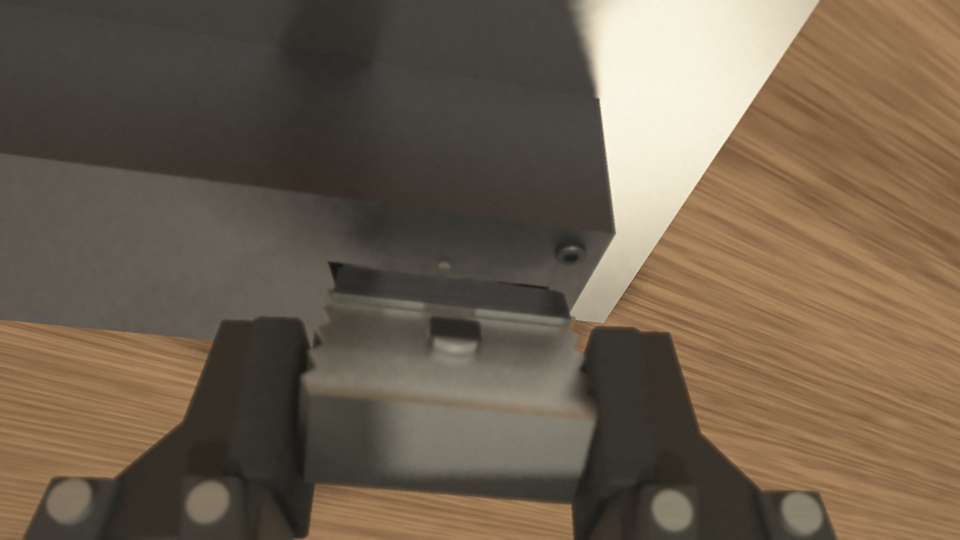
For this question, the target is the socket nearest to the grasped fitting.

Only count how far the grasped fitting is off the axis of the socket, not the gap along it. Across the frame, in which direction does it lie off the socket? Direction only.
right

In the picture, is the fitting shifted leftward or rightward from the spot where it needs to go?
It's shifted rightward.

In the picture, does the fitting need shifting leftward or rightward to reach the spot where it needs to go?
It needs shifting leftward.

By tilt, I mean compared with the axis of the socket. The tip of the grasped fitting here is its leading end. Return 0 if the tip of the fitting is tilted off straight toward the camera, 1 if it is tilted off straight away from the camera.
1

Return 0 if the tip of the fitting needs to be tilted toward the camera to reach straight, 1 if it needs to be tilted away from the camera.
0

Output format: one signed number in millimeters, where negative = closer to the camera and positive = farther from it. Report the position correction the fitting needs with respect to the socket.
5

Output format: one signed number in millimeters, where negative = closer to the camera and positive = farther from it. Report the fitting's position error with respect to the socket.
-5

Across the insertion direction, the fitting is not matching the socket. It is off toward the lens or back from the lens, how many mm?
Toward the lens, 5 mm.

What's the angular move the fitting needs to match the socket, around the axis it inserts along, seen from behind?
2.0 degrees clockwise

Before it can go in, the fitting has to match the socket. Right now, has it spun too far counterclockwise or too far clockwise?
counterclockwise

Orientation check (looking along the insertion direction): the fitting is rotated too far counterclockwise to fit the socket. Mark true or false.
True
